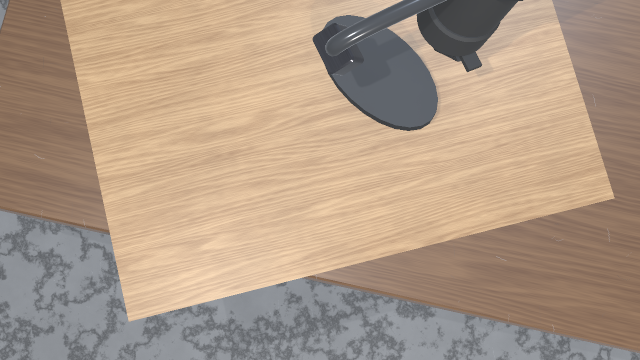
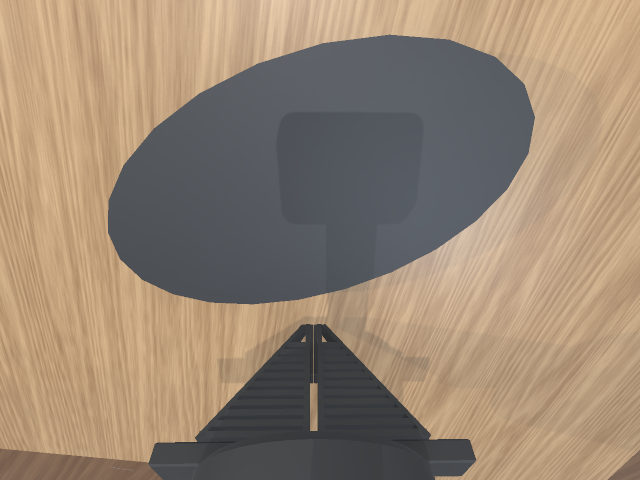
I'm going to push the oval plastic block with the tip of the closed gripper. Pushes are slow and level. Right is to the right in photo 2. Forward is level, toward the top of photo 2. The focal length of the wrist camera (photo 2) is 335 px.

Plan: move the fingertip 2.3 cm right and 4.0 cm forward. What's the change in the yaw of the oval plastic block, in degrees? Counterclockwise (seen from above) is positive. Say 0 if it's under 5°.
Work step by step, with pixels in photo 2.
The push goes from (313, 328) to (379, 240).
In photo 2, it goes mostly up.
The center of mass is at (308, 187).
The push's line passes right of the center of mass.
Pushing up, right of the center of mass, turns it counterclockwise.
Answer: 16

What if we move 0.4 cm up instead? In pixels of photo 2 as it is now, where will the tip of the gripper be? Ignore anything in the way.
(313, 335)

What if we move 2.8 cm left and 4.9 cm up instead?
(208, 459)

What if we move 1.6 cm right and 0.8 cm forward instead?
(354, 312)
